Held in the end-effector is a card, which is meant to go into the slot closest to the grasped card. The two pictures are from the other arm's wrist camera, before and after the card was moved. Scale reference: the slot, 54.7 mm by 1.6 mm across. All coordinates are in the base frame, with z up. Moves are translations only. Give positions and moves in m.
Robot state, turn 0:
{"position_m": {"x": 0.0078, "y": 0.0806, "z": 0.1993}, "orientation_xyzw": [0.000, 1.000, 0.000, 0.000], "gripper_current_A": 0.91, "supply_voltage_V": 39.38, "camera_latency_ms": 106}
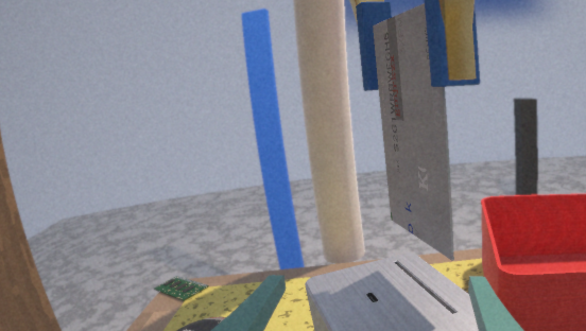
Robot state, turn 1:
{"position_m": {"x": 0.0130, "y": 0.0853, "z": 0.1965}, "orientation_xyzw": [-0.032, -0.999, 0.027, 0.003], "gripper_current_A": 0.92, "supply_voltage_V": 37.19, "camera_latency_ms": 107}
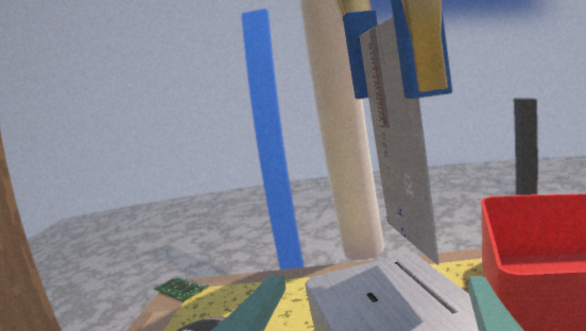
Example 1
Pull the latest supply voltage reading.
37.19 V
